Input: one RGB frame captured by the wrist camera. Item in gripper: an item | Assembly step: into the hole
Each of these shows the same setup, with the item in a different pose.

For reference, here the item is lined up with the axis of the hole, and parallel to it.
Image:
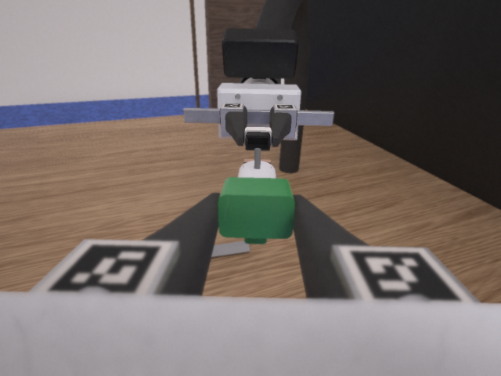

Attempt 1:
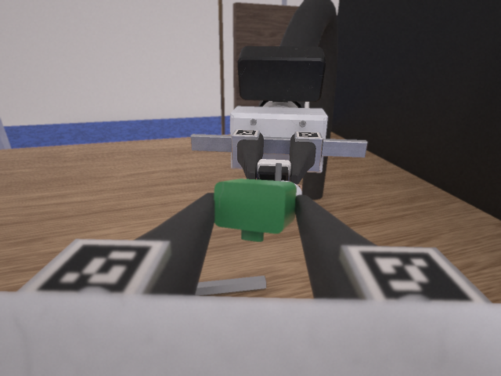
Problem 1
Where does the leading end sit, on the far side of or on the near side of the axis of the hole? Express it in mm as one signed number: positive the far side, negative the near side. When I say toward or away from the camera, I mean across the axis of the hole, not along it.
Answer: 2.2

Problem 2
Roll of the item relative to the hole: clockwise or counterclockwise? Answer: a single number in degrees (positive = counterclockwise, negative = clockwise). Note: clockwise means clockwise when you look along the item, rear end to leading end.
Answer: 2

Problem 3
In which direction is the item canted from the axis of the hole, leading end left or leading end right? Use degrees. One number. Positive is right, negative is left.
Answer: 14

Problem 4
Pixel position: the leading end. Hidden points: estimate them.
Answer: [290, 189]

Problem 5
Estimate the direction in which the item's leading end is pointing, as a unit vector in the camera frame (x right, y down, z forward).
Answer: [0.33, -0.09, 0.94]

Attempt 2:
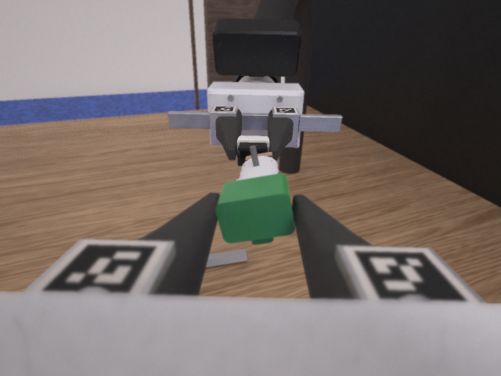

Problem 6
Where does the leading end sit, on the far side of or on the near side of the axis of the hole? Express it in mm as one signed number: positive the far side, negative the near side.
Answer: -3.0

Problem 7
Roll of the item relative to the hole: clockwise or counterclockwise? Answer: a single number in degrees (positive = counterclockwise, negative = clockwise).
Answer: 12

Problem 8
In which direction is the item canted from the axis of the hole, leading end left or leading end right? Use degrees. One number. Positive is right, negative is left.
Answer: 1

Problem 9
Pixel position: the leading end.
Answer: [260, 158]

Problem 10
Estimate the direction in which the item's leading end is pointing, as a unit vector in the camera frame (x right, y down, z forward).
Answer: [0.04, -0.41, 0.91]

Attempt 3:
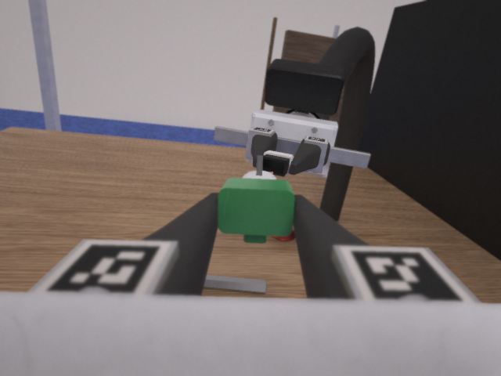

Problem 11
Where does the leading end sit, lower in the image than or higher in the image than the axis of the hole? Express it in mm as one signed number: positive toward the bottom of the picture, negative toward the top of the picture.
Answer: 1.1

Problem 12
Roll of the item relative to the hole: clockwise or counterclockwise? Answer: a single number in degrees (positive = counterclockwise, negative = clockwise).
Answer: 7

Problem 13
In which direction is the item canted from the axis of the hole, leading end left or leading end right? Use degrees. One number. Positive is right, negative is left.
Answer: -10

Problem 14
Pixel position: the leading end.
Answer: [259, 176]

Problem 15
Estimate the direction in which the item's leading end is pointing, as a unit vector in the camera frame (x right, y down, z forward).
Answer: [0.04, -0.23, 0.97]

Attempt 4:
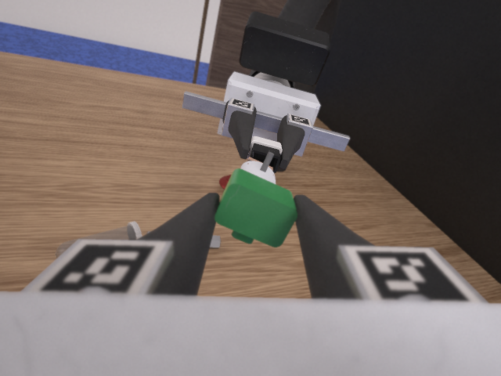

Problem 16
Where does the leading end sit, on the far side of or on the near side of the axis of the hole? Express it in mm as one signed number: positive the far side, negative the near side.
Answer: -2.8

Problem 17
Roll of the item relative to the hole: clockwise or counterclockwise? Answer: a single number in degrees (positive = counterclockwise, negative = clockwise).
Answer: -10

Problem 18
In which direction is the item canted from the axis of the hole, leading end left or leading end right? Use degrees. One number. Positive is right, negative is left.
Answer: 0

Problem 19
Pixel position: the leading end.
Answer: [258, 166]

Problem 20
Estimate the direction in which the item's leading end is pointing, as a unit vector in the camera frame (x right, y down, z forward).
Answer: [0.02, -0.34, 0.94]

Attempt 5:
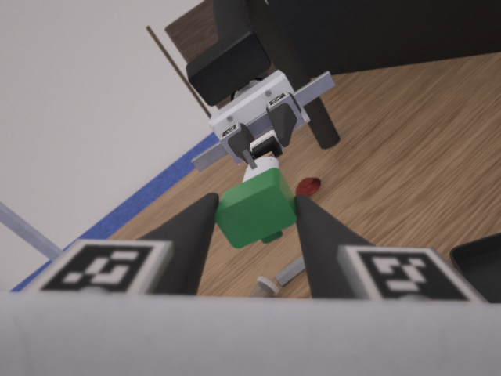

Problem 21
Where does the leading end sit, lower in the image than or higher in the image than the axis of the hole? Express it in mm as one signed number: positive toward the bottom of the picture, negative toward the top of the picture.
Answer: -3.2

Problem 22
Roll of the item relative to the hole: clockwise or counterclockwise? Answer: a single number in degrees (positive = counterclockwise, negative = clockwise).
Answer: -3

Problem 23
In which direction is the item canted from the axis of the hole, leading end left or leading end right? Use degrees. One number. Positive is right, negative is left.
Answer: 3

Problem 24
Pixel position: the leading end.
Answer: [263, 160]

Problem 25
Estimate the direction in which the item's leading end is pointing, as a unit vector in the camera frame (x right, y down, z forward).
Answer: [0.07, -0.39, 0.92]

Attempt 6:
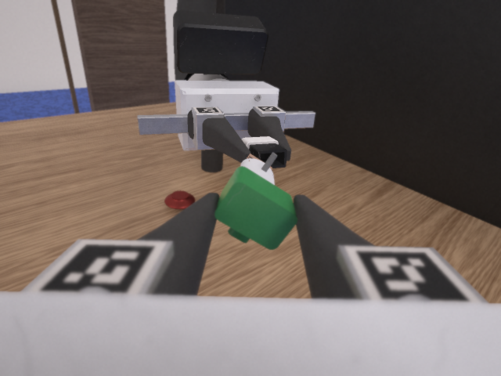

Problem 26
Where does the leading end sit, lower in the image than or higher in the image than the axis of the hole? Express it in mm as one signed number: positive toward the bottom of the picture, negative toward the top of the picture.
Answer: 0.4

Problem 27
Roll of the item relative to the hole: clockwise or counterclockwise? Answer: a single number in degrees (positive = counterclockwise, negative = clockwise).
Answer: -32

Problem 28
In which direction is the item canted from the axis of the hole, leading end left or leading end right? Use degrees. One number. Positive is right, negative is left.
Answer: 20

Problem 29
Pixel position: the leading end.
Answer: [257, 163]

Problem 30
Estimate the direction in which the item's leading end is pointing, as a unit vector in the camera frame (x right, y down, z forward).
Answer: [0.01, -0.36, 0.93]

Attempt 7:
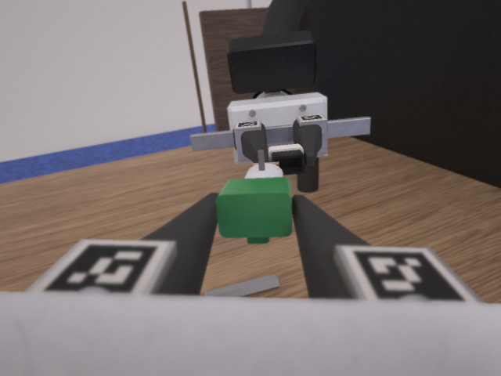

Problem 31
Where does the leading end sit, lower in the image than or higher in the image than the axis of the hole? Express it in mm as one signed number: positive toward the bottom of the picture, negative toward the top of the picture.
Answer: 0.9

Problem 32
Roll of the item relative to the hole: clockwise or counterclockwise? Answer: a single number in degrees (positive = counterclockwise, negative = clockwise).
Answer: -2

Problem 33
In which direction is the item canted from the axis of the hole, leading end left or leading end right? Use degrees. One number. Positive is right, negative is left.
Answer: 5

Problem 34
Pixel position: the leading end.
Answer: [266, 167]

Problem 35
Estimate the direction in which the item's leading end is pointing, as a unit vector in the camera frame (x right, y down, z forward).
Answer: [0.10, -0.32, 0.94]
